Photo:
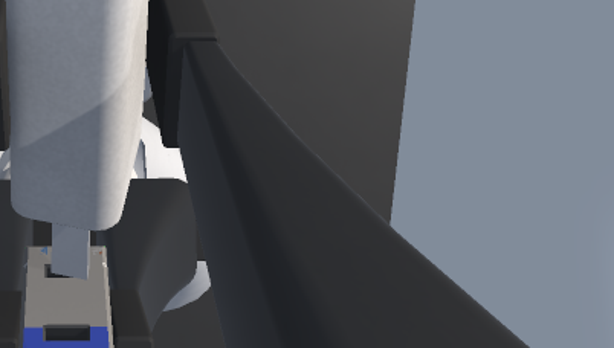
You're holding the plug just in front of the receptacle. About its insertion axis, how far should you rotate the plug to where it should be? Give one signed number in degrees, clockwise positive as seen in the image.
-15°
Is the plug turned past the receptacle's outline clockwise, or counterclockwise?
clockwise
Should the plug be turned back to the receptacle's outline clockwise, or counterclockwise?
counterclockwise
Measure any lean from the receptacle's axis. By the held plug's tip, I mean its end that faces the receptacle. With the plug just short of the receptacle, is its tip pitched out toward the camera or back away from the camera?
Out toward the camera
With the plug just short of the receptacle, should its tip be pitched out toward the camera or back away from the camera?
Back away from the camera
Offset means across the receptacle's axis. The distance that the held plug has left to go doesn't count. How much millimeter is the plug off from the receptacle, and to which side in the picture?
2 mm to the right
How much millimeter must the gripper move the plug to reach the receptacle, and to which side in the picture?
2 mm to the left
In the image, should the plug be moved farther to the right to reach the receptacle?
No
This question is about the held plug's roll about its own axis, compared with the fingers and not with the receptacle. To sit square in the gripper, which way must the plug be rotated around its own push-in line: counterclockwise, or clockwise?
It must be rotated counterclockwise, by 15 degrees.
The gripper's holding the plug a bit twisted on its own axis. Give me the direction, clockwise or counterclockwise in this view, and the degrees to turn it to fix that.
Counterclockwise, 15°
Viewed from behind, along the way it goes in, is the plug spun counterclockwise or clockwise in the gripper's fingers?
clockwise
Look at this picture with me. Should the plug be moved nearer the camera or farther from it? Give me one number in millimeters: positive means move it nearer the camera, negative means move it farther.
+7 mm
